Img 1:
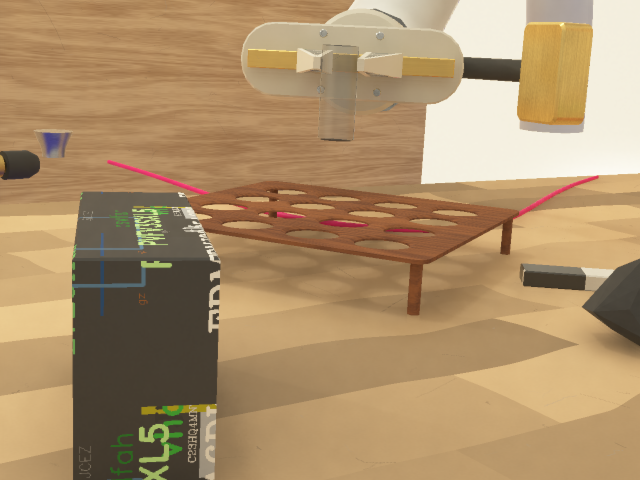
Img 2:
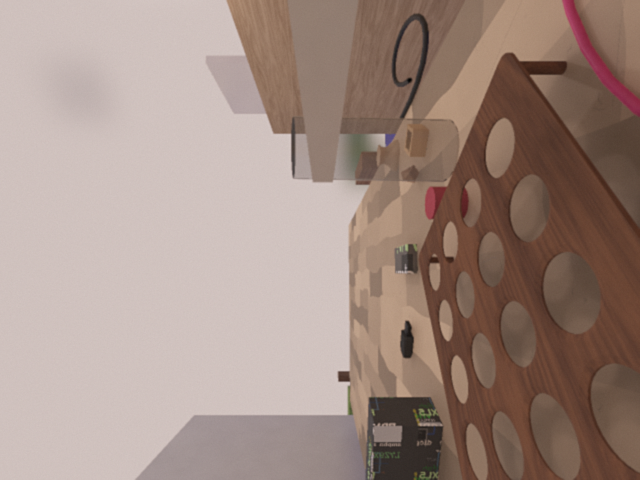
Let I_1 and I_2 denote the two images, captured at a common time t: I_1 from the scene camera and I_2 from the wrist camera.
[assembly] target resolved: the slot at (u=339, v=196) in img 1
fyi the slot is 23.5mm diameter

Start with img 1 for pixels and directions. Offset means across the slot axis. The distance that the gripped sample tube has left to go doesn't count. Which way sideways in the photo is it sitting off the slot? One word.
left
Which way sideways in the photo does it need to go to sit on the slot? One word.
right
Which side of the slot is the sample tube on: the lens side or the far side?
the far side
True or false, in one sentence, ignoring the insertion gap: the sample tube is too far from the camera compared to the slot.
True, it is too far from the camera.
